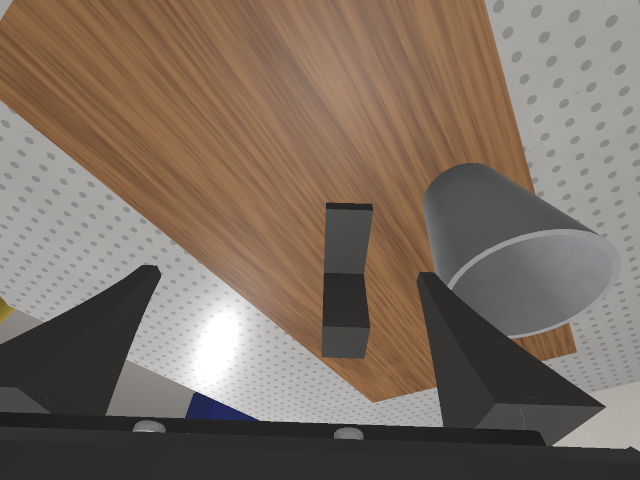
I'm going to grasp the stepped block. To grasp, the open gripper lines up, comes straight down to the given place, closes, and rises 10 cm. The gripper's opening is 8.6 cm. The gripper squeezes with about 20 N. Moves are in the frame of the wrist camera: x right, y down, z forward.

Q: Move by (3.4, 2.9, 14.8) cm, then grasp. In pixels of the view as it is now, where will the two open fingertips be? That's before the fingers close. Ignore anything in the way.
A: (295, 286) and (399, 289)

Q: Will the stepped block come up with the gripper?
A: No.

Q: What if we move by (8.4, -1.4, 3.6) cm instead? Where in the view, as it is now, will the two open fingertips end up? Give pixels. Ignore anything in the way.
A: (386, 230) and (578, 234)

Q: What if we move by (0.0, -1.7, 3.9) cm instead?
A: (204, 223) and (390, 228)

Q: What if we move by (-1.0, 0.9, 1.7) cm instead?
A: (157, 289) and (377, 295)

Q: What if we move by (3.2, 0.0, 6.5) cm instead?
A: (280, 258) and (436, 261)
